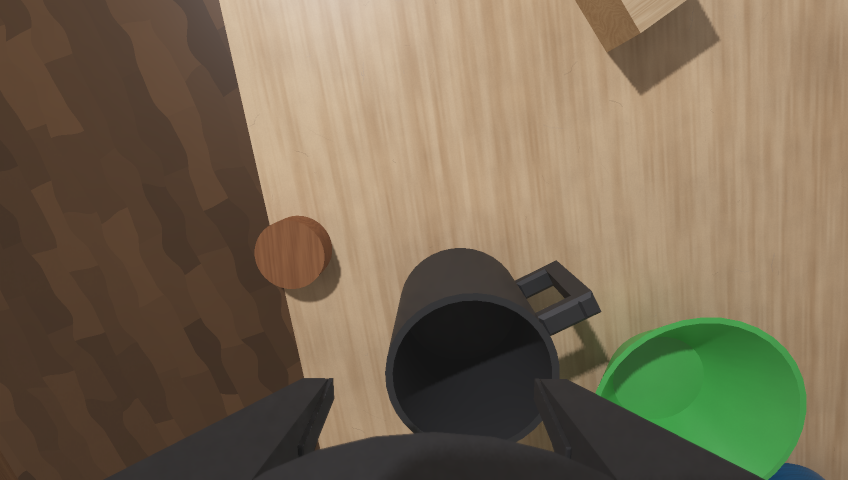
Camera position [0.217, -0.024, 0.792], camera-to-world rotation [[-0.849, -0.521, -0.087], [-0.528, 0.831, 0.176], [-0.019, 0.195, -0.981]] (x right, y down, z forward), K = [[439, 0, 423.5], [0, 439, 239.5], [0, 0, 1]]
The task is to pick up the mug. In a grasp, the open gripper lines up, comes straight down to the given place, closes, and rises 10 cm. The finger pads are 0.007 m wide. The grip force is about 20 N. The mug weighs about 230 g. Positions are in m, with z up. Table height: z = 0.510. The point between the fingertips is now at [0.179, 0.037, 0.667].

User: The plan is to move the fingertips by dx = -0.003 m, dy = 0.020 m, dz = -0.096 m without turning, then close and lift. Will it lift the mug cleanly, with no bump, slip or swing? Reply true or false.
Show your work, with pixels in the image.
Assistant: Open fingertips: [360, 325] and [476, 325]
Their height above the table: 0.061 m
Way in: clear.
The fingers overlap it by 0.034 m from their tips.
Width at the pads: 0.008 m
Once gripped, the pads press on it head-on.
Weight: about 230 g
Center of mass: [473, 325], 0.043 m horizontally from the middle of where it's gripped
The pads can hold that.
Answer: true

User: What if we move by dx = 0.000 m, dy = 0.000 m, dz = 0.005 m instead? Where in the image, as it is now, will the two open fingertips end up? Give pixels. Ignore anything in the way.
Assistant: [330, 396] and [537, 397]

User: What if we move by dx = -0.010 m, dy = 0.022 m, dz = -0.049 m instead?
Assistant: [354, 378] and [498, 379]

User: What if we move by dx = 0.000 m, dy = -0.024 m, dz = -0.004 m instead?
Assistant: [374, 322] and [575, 322]

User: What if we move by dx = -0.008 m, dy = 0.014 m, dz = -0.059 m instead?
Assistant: [362, 351] and [500, 351]
